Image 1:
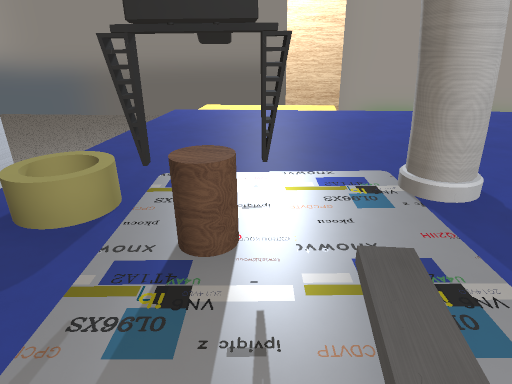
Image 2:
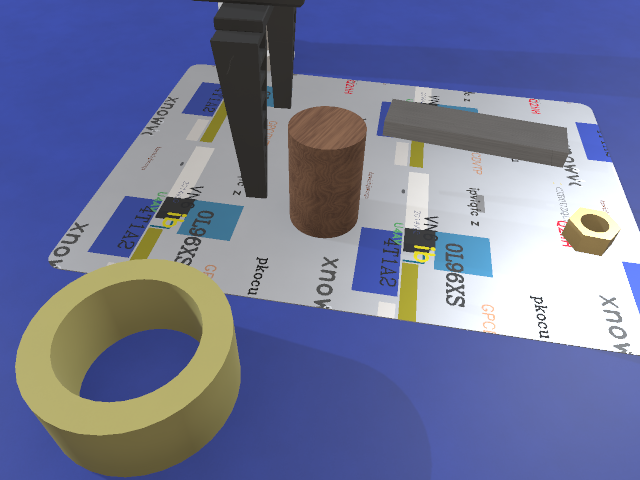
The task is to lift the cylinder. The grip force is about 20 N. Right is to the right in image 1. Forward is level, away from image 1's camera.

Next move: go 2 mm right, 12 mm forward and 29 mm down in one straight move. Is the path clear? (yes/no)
yes
